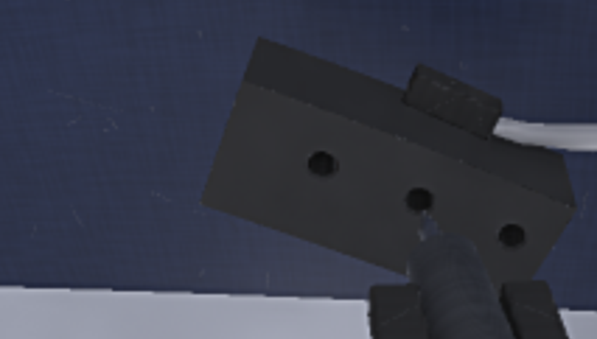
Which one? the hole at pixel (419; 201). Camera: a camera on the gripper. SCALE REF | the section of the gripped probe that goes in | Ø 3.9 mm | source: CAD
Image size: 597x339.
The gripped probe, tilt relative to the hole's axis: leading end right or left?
left

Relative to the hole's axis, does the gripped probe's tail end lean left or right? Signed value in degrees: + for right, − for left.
12
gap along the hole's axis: 21.4 mm

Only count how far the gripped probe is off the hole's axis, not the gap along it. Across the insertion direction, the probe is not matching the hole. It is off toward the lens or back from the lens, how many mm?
Toward the lens, 11.4 mm.
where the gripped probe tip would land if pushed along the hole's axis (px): (421, 154)
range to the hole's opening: 18.9 cm
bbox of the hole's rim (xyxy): [405, 189, 433, 213]
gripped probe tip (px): (422, 212)
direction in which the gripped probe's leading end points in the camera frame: [-0.07, -0.66, 0.75]
